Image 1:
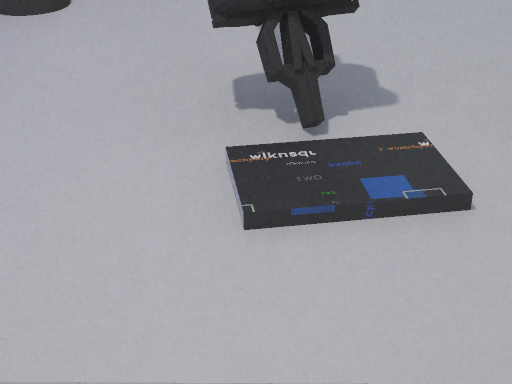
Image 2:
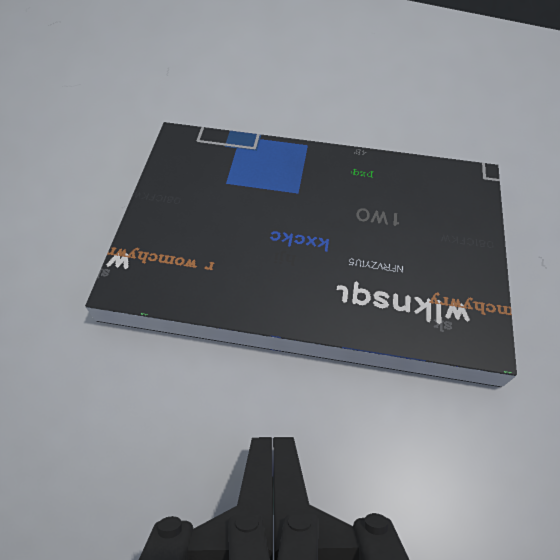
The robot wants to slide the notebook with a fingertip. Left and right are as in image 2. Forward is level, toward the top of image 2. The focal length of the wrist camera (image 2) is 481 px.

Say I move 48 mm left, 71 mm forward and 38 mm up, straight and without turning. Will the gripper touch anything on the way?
No
